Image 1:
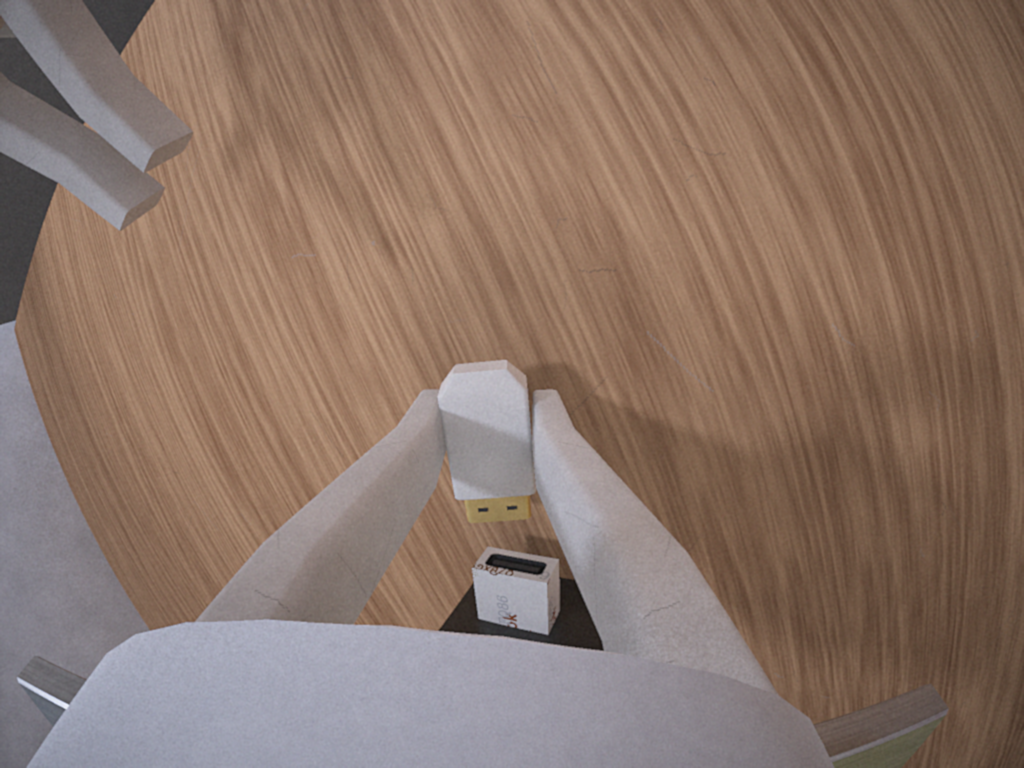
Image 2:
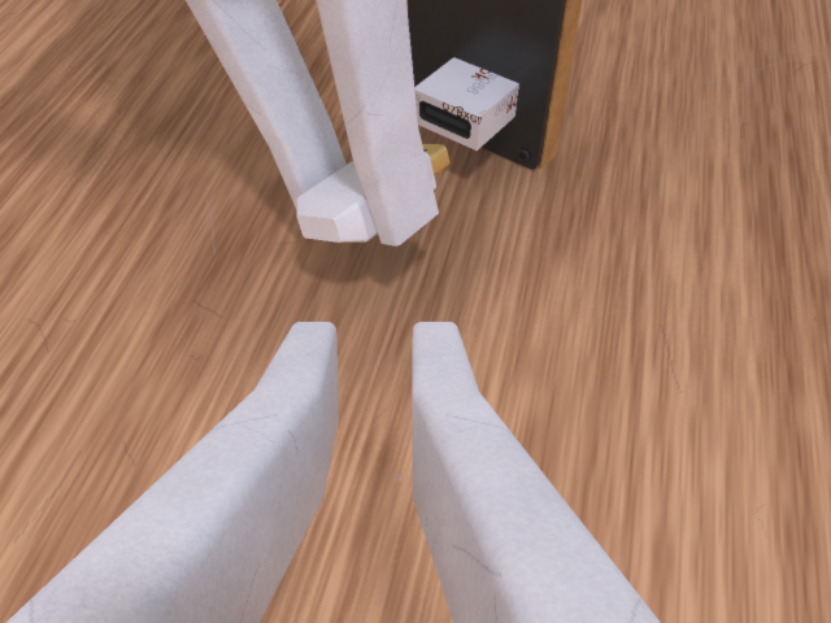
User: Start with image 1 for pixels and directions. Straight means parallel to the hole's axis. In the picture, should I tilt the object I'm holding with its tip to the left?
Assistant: Yes
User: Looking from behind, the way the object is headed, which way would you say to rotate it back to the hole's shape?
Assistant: Clockwise.
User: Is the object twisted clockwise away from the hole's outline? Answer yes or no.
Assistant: No
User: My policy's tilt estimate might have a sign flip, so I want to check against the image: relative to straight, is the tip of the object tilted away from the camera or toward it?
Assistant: The tip is tilted away from the camera.
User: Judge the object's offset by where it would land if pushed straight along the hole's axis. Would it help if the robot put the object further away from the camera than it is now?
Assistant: No
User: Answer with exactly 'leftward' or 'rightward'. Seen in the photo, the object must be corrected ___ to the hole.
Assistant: rightward
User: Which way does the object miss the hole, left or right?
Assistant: left
